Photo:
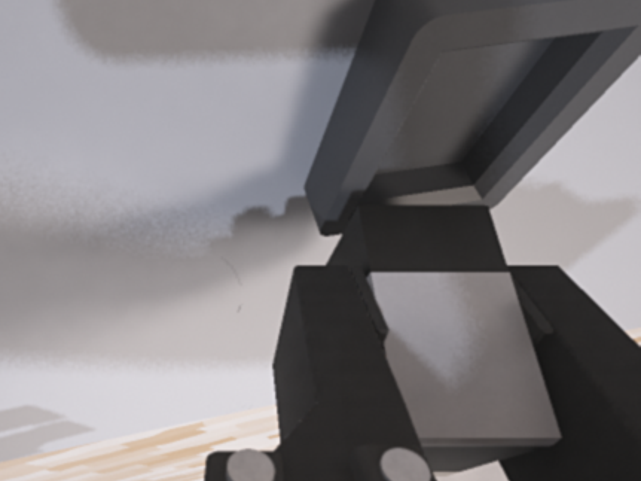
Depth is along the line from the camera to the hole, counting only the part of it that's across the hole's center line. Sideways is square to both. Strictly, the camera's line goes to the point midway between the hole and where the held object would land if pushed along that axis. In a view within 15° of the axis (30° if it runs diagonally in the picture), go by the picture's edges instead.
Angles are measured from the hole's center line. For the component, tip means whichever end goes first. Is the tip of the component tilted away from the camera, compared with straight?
Yes

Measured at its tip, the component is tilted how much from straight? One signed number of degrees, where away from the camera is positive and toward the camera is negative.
+6°

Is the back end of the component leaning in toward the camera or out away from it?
toward

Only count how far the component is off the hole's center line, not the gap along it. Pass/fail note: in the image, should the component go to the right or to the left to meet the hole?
To the right

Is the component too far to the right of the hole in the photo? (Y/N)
N

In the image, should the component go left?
No

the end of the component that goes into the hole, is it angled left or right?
right

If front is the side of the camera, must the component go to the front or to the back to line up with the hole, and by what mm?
To the front, 11 mm.

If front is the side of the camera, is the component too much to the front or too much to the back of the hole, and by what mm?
Too much to the back, 11 mm.

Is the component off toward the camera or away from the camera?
away from the camera
